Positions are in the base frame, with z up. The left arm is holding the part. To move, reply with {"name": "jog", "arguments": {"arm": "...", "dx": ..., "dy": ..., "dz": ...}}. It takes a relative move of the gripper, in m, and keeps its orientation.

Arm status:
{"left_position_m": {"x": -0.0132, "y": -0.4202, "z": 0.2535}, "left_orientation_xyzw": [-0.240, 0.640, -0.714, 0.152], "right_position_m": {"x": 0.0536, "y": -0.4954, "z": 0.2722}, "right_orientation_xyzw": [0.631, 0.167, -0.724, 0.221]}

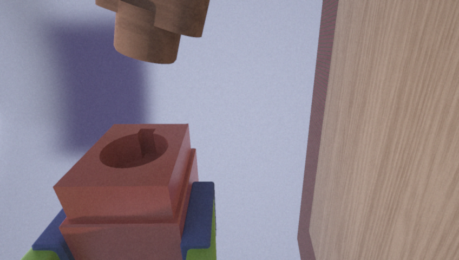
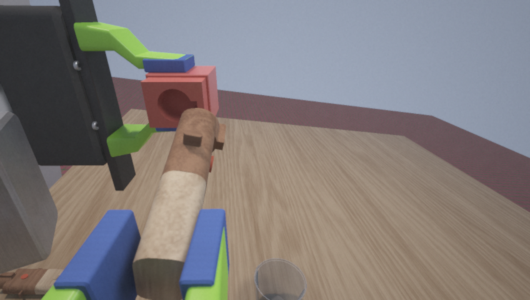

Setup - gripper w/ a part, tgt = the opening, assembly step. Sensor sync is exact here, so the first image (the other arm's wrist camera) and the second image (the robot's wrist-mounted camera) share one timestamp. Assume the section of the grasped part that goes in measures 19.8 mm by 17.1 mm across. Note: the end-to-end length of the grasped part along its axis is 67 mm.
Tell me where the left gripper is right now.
{"x": -0.0132, "y": -0.4202, "z": 0.2535}
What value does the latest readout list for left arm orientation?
[-0.240, 0.640, -0.714, 0.152]
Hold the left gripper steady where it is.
{"name": "jog", "arguments": {"arm": "left", "dx": 0.0000, "dy": 0.0000, "dz": 0.0000}}
